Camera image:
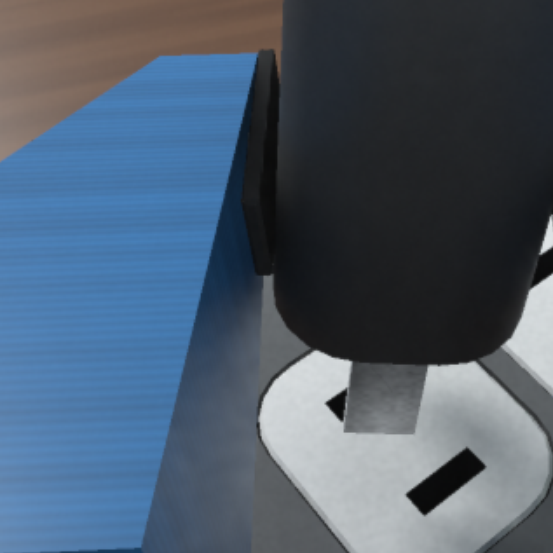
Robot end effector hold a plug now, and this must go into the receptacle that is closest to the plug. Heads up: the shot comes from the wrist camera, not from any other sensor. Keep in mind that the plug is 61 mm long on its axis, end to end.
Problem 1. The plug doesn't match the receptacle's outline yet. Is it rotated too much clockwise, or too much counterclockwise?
It's rotated too much clockwise.

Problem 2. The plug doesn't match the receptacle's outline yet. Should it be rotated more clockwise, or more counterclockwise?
It should be rotated more counterclockwise.

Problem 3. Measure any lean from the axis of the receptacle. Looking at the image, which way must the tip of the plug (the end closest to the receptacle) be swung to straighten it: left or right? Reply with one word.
right

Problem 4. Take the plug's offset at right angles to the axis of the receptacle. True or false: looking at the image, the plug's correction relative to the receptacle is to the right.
True

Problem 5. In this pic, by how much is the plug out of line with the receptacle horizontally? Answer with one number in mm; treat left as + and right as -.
+2.0 mm

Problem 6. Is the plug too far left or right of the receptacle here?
left

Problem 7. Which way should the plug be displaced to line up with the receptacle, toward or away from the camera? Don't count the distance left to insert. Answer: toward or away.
toward

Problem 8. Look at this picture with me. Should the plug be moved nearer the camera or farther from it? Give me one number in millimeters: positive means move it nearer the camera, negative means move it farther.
+3.2 mm

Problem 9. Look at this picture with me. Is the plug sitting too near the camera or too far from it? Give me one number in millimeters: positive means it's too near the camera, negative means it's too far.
-3.2 mm
